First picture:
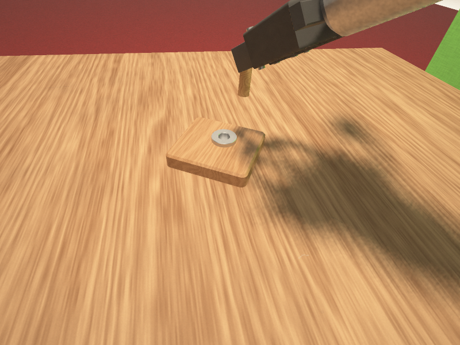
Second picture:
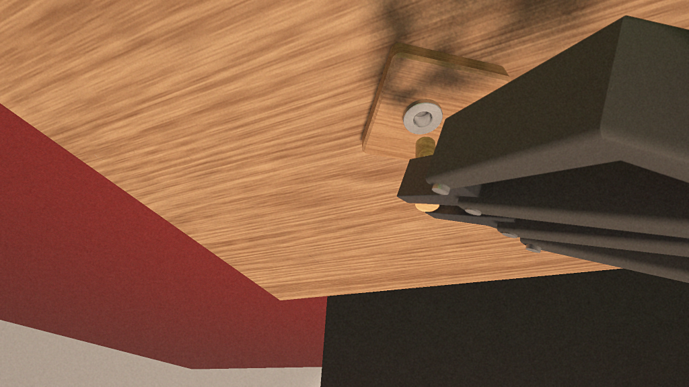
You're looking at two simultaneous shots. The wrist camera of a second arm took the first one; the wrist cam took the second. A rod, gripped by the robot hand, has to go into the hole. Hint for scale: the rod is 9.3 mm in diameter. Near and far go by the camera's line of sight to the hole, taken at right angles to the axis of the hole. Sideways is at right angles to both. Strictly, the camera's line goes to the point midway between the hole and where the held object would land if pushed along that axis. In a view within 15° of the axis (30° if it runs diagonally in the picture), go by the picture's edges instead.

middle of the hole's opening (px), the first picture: [224, 136]
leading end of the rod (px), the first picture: [243, 95]
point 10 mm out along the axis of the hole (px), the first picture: [224, 126]
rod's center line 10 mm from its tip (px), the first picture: [244, 82]
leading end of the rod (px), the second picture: [425, 144]
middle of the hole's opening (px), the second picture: [422, 119]
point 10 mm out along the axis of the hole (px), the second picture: [425, 130]
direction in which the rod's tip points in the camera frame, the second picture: [0.16, -0.75, 0.64]
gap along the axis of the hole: 38.2 mm
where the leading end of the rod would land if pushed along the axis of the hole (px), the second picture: [415, 99]
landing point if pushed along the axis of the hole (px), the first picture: [239, 133]

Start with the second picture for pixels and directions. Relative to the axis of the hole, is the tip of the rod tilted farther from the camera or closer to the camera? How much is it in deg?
3.0° farther

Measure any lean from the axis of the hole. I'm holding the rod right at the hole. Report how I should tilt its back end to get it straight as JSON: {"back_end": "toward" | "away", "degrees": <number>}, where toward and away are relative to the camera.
{"back_end": "away", "degrees": 3.0}

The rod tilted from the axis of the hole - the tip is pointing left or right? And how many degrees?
6.3° right

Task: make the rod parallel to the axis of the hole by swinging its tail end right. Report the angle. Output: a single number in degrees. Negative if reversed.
+6.3

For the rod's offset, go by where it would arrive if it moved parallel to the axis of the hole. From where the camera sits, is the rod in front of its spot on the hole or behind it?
in front

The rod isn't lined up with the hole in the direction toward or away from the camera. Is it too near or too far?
Too near

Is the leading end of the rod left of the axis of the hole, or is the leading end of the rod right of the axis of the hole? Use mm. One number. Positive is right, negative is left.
-1.4

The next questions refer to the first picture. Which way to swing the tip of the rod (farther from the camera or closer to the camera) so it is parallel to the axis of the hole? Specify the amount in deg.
6.8° farther

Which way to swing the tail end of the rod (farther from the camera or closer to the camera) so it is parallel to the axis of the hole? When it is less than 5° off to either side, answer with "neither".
closer
